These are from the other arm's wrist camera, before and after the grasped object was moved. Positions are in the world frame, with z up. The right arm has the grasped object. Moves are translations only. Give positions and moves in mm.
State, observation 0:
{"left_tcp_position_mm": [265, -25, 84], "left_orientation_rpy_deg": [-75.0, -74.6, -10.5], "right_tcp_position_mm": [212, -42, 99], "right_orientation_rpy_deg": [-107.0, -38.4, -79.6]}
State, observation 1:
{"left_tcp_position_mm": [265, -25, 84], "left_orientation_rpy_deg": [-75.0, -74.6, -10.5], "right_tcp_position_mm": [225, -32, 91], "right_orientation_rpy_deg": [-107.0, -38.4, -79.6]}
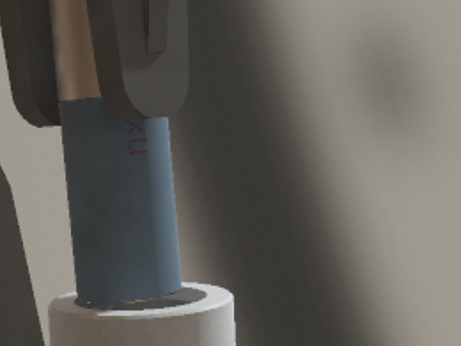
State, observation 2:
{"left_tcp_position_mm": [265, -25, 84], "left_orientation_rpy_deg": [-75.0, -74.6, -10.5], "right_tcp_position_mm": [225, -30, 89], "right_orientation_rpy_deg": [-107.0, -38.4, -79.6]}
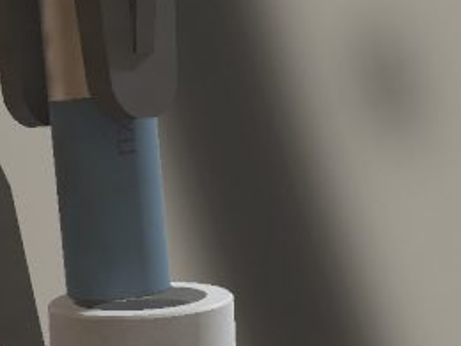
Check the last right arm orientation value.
[-107.0, -38.4, -79.6]

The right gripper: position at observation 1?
[225, -32, 91]
